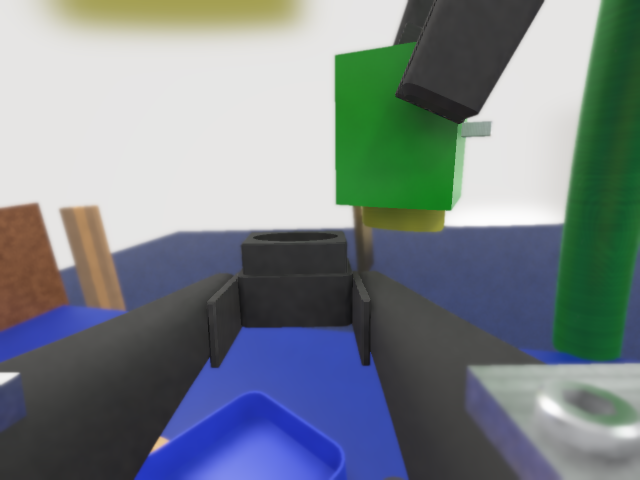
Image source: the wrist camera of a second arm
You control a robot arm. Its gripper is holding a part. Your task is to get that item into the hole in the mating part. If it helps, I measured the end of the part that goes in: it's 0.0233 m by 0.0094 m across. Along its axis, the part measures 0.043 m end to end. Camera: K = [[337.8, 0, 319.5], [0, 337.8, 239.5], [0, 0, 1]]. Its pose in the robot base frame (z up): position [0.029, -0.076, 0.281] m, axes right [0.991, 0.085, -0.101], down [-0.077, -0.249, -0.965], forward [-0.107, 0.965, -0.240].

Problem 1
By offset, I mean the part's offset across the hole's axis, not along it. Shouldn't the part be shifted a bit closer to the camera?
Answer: Yes
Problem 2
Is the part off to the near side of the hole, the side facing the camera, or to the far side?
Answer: far
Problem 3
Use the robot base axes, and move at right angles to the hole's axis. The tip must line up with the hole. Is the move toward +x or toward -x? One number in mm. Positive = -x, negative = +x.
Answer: 29.9
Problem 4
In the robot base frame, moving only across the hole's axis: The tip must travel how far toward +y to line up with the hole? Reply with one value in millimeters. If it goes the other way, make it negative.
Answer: -2.6
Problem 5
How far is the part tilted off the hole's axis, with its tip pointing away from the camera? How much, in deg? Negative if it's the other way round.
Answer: 0
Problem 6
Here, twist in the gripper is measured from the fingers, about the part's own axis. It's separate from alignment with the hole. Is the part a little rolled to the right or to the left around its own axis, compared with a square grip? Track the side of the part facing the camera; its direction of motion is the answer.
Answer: left
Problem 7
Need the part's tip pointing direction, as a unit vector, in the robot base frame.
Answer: [-0.08, 0.00, -1.00]
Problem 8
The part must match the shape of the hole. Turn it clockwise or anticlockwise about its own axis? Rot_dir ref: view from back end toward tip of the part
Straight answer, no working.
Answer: anticlockwise
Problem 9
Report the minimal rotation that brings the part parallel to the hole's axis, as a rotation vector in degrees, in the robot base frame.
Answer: [0, 0, 0]
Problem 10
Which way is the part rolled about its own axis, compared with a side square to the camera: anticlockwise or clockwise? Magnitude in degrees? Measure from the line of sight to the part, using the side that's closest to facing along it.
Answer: clockwise, 13°
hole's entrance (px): (295, 236)
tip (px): (401, 227)
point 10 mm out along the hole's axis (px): (294, 201)
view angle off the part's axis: 78°
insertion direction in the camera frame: [0.02, 0.97, 0.25]
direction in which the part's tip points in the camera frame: [0.02, 0.97, 0.24]
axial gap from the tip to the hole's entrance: 2.2 mm
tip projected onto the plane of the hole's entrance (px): (400, 234)
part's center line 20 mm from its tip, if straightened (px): (404, 155)
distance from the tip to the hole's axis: 30.1 mm
